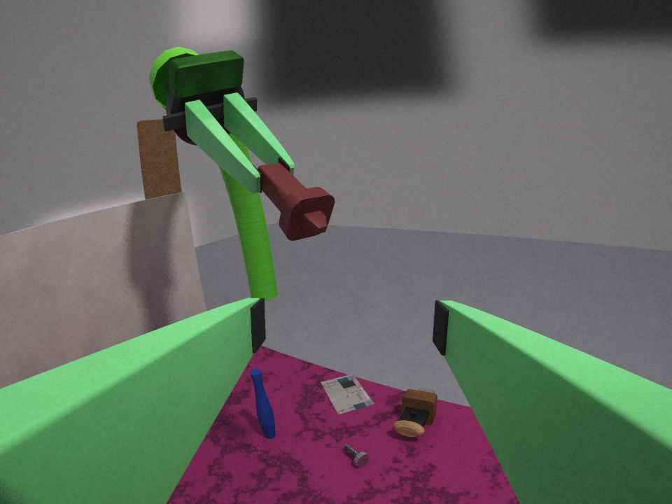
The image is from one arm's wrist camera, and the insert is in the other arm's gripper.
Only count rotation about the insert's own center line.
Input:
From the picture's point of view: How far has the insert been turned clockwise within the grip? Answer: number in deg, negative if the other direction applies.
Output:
+9
